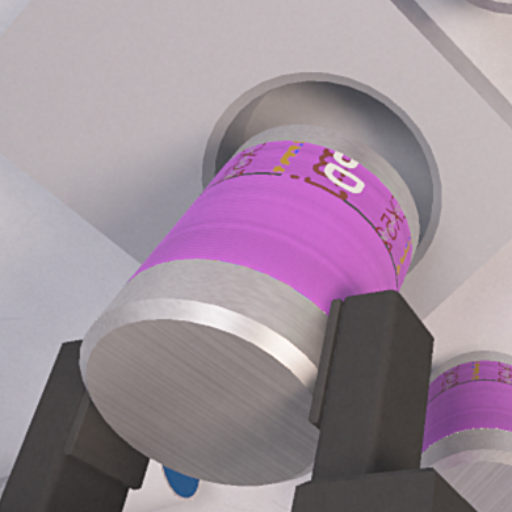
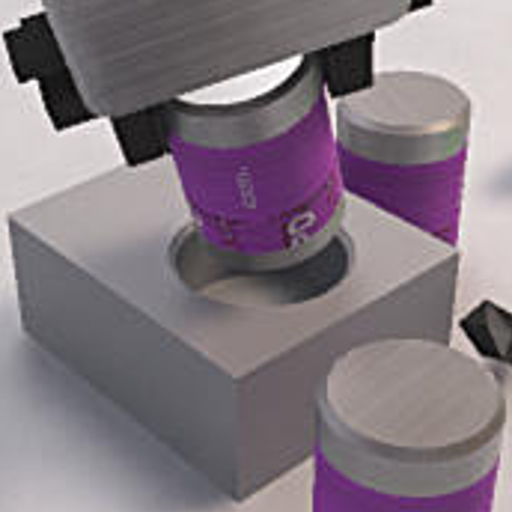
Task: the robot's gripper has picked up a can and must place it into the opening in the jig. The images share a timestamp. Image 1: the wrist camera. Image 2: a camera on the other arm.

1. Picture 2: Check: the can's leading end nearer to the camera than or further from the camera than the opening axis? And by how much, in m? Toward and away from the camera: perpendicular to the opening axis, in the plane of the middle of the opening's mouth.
0.0005 m nearer

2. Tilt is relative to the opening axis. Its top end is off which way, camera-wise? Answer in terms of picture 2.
Toward the camera.

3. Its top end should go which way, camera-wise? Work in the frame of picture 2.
Away from the camera.

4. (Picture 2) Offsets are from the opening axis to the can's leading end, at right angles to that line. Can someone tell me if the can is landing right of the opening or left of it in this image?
It's landing right of it.

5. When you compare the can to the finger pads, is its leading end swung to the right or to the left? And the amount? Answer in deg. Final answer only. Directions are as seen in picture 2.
0°

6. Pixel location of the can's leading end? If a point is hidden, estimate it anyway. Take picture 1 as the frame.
[326, 209]

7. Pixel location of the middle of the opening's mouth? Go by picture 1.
[324, 192]

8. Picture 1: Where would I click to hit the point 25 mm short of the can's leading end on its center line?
[282, 282]

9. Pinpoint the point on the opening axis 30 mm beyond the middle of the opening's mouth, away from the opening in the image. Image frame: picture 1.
[294, 234]

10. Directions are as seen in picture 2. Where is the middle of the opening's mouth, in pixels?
[261, 251]

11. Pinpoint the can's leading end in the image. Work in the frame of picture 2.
[270, 216]

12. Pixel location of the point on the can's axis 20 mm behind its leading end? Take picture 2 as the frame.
[257, 163]

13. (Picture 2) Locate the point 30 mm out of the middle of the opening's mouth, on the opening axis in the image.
[261, 152]

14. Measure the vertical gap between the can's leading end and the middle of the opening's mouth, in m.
0.0113

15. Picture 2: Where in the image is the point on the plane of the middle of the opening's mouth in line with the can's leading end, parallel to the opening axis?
[270, 252]

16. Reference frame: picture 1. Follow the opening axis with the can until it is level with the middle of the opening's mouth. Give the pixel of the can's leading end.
[335, 195]

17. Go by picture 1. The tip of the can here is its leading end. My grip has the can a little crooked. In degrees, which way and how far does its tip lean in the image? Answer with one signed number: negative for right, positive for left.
-10°

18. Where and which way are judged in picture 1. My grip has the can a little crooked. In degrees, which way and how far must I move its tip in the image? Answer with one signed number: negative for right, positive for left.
10°
